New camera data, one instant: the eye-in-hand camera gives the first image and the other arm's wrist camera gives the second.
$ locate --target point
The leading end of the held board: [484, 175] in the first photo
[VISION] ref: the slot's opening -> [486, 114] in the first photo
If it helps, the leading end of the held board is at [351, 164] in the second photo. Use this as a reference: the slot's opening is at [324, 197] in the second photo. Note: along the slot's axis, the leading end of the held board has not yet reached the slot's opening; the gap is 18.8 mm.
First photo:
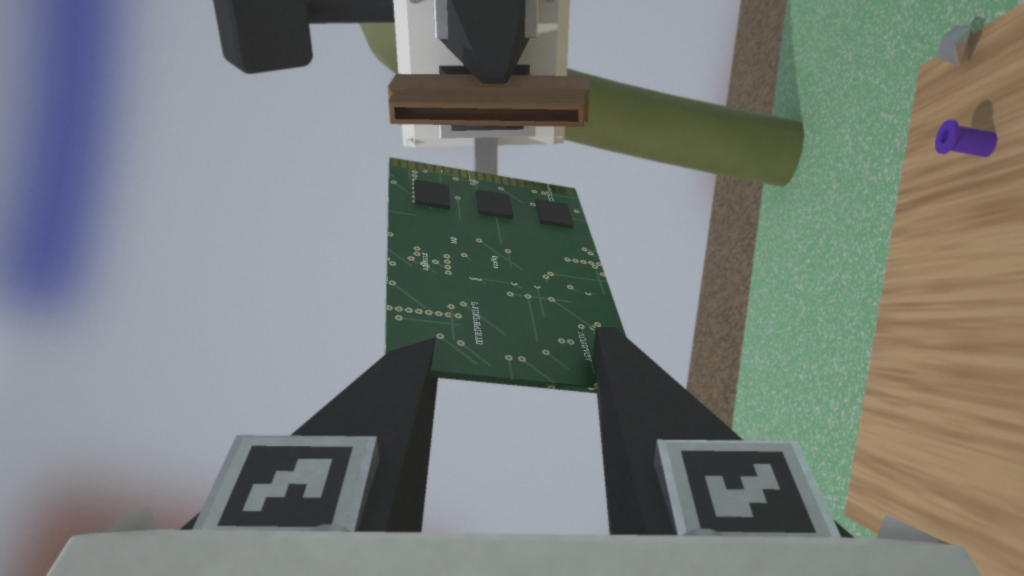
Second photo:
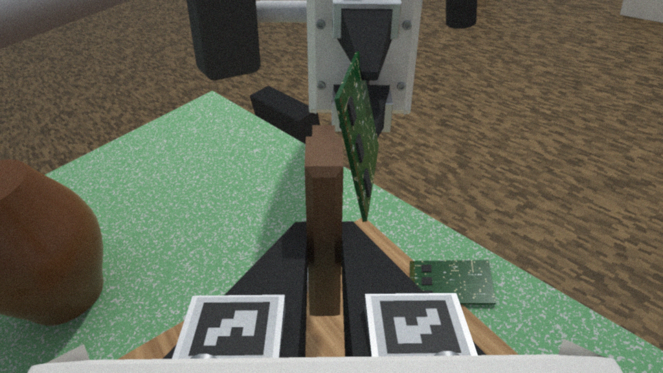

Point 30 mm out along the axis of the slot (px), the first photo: [478, 154]
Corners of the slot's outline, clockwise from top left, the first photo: [394, 107], [579, 109], [578, 121], [394, 119]
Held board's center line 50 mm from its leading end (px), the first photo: [508, 312]
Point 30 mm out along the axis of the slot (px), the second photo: [323, 145]
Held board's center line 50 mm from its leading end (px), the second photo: [364, 113]
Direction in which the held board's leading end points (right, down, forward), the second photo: [-0.15, 0.46, -0.87]
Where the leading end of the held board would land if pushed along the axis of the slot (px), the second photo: [354, 199]
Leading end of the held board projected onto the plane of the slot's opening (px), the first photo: [489, 149]

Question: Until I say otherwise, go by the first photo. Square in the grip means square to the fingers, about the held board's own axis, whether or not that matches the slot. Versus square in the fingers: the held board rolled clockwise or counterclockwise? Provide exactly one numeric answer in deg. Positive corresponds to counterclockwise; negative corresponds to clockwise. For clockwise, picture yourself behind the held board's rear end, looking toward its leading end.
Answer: -14

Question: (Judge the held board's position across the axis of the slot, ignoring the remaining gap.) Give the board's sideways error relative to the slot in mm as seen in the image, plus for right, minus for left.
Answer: +2.2 mm

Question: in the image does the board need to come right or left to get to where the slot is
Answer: left

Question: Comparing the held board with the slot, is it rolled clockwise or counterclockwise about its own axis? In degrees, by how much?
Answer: Clockwise, 14°

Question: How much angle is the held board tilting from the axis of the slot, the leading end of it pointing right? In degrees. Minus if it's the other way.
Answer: -10

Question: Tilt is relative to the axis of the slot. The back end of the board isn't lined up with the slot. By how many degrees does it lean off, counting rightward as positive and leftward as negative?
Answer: +10°

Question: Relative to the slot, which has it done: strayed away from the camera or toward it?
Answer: away

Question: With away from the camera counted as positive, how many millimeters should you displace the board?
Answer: -8.9 mm

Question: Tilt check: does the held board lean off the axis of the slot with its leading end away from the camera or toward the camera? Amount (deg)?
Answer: Toward, 8°

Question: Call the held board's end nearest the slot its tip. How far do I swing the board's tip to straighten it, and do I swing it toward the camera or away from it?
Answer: 8°, away from the camera

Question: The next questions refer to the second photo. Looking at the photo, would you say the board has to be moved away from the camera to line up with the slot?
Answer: No

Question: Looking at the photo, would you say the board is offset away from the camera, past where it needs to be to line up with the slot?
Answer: Yes
